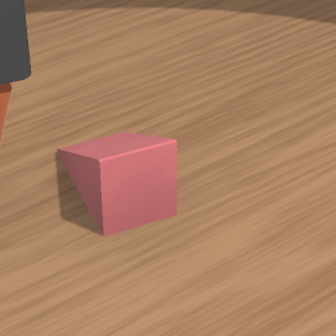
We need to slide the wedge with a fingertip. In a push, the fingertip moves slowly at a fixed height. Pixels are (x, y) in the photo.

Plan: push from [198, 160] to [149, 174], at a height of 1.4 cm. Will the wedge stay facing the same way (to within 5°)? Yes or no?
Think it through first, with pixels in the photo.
In the photo, it goes mostly left.
The center of mass is at [121, 171].
The push's line passes below the center of mass.
Pushing left, below the center of mass, turns it clockwise.
Answer: No
